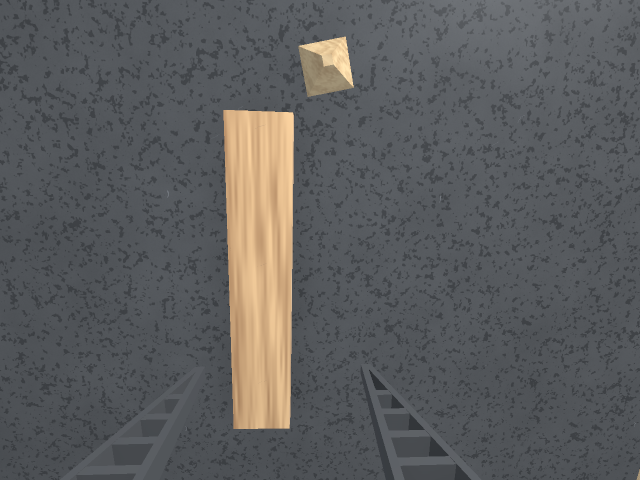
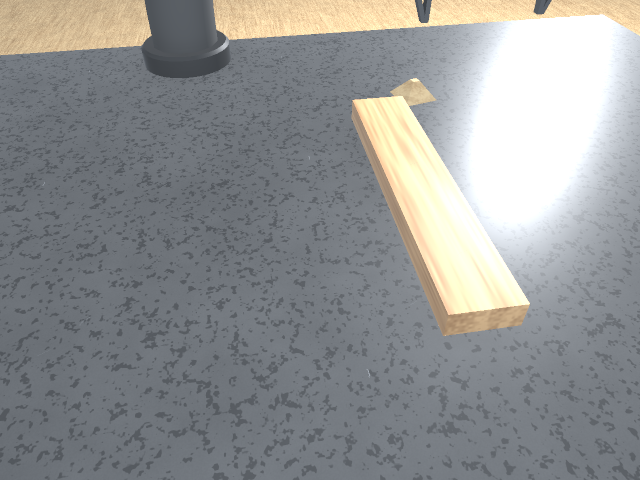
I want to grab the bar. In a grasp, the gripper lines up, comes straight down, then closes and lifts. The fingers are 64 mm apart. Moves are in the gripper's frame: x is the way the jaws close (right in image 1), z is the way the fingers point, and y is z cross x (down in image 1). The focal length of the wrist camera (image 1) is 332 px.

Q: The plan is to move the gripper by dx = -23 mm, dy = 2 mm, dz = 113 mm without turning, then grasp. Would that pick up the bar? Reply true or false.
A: true

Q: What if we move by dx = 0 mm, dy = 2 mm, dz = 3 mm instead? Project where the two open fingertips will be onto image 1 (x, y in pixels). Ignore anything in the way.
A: [207, 371] and [359, 368]

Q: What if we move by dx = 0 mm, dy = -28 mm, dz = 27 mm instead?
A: [218, 284] and [353, 283]

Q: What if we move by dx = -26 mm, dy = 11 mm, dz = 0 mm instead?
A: [143, 396] and [298, 393]

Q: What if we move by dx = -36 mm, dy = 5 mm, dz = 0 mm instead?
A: [116, 384] and [273, 381]
